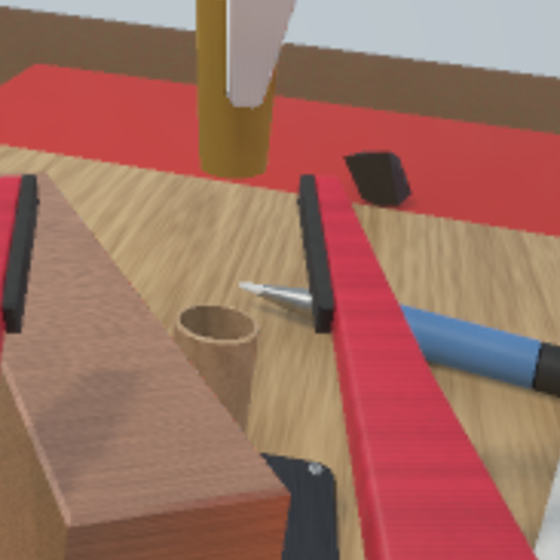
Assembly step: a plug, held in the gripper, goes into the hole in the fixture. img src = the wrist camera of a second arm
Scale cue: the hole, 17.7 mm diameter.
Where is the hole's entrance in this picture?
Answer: (217, 322)
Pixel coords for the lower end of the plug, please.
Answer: (233, 166)
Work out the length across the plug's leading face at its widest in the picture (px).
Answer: 66 px
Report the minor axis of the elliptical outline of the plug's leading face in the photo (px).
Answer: 23 px
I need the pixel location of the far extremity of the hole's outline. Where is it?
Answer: (219, 306)
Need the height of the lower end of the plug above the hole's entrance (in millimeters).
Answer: 38 mm
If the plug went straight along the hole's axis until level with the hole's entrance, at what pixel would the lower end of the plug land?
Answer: (214, 322)
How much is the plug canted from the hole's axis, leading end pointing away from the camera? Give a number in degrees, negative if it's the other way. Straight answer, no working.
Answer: +4
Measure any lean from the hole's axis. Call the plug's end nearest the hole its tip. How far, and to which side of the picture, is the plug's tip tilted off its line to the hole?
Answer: 5° to the right
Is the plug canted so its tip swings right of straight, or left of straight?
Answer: Right
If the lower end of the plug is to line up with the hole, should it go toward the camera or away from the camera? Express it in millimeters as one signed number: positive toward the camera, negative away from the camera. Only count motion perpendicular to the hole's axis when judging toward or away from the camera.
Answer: -1
